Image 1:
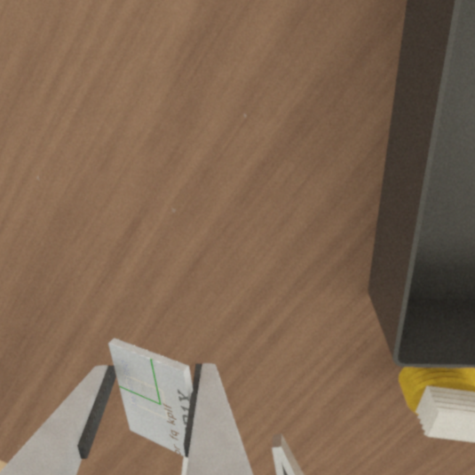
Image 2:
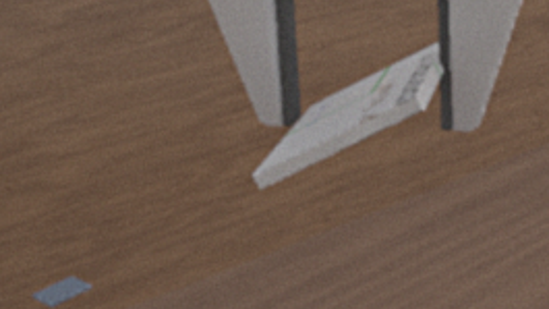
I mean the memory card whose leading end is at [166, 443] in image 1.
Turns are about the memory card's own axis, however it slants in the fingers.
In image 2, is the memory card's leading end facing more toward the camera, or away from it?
Toward
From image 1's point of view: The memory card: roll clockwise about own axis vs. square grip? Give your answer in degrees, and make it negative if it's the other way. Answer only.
27
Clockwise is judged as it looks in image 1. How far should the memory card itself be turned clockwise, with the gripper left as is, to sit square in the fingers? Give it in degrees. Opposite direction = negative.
-27
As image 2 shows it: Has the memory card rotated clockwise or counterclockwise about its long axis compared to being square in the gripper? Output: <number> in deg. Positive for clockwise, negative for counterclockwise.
-27
